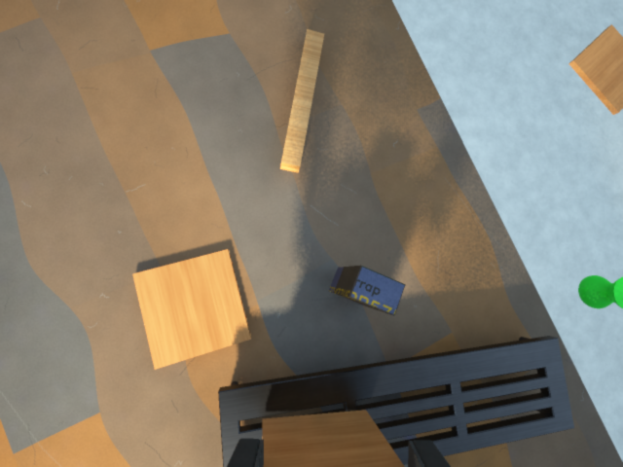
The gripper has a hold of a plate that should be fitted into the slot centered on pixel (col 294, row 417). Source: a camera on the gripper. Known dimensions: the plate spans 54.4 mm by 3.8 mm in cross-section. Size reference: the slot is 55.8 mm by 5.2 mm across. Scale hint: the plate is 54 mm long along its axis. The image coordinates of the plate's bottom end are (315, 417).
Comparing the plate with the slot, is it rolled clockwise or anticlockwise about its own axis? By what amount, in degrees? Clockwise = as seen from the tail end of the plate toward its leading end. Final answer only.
5.7° clockwise
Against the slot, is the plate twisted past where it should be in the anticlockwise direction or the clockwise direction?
clockwise
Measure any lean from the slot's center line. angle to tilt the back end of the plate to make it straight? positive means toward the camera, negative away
+4.2°
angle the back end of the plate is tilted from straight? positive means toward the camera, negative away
-4.2°
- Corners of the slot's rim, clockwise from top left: (238, 421), (345, 403), (346, 413), (239, 432)
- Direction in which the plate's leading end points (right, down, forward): [-0.17, 0.05, 0.98]
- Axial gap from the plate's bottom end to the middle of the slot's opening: 2.7 mm
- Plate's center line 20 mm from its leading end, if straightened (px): (322, 439)
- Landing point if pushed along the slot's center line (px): (314, 415)
